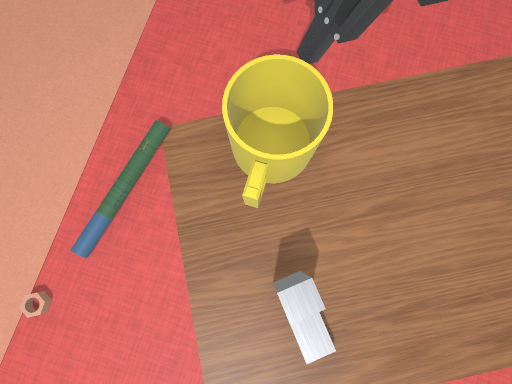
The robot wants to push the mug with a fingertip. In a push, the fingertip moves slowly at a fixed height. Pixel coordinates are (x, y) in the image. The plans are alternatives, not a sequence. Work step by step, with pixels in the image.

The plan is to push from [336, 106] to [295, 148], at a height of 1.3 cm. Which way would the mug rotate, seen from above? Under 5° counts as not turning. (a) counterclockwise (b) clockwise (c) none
Center of mass: [272, 136]
Looking along the push, its line passes 1.9 cm left of the center of mass.
Pushing on the left turns it clockwise.
Answer: b

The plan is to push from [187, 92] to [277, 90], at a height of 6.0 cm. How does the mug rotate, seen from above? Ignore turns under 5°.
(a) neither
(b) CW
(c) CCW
Center of mass: [272, 136]
Looking along the push, its line passes 3.1 cm left of the center of mass.
Pushing on the left turns it clockwise.
Answer: b

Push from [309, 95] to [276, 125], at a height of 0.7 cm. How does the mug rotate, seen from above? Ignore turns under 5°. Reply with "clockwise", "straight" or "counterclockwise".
Center of mass: [272, 136]
Looking along the push, its line passes 1.2 cm right of the center of mass.
Pushing on the right turns it counterclockwise.
Answer: counterclockwise

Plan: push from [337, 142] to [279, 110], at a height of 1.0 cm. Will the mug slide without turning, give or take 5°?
Center of mass: [272, 136]
Looking along the push, its line passes 3.5 cm right of the center of mass.
Pushing on the right turns it counterclockwise.
Answer: No
